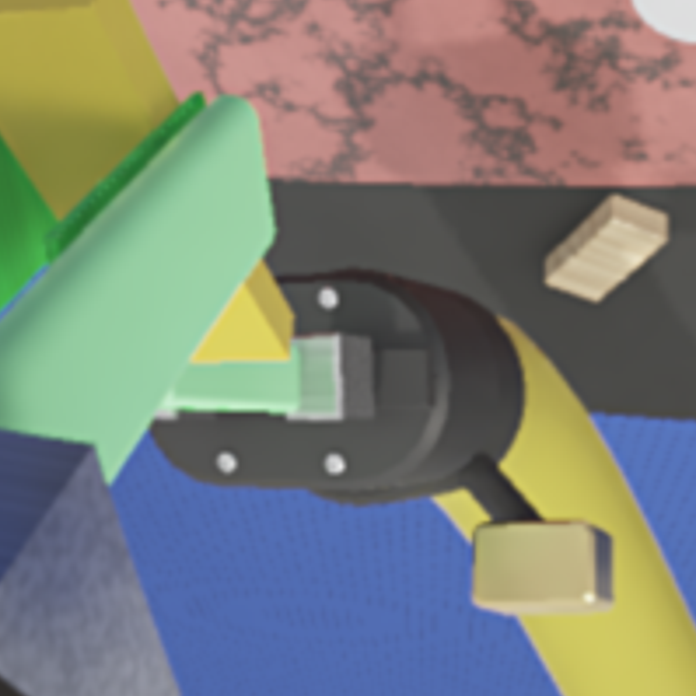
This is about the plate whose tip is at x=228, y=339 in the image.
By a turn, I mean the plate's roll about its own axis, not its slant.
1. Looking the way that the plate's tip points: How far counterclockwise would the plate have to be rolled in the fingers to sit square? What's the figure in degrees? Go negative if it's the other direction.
-7

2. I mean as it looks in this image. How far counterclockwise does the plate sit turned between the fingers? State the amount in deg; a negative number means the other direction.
+7

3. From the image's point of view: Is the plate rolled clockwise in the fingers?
No
